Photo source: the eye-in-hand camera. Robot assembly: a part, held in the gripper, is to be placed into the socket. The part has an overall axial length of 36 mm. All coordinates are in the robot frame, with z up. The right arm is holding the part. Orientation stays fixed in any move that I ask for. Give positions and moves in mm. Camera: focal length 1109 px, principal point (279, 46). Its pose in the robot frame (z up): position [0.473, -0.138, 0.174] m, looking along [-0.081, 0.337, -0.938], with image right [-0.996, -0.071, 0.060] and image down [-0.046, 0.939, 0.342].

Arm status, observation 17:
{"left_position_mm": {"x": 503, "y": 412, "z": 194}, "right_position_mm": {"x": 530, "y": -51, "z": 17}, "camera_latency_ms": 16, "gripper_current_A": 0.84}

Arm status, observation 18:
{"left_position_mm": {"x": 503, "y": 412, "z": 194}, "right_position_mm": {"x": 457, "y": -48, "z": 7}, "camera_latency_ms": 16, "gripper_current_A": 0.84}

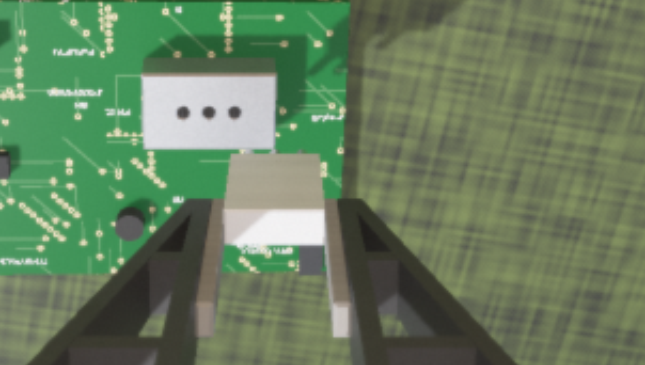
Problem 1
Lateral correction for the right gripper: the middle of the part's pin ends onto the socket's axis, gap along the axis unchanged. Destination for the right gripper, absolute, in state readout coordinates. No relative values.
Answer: {"x": 470, "y": -52, "z": 7}
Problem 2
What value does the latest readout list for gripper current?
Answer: 0.84 A
